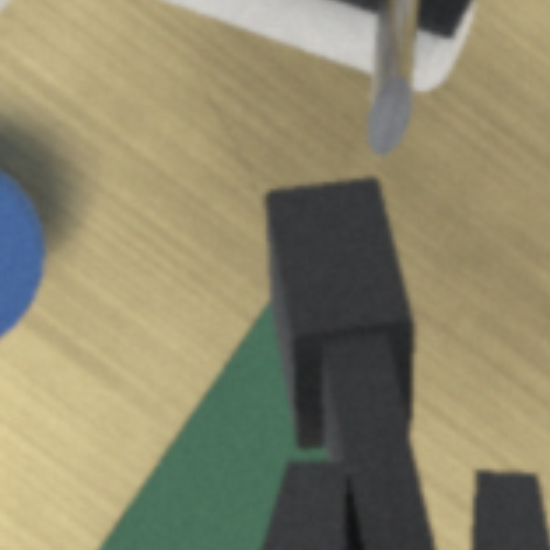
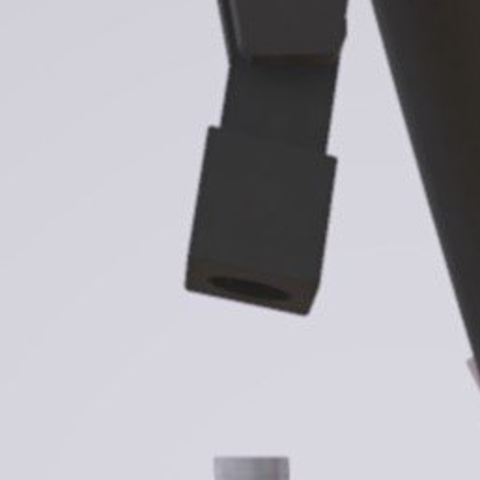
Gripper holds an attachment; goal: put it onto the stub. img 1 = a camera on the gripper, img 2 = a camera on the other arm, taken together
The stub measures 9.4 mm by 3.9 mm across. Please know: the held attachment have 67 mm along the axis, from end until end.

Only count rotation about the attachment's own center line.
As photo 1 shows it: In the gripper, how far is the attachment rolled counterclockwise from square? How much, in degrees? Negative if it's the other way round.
1
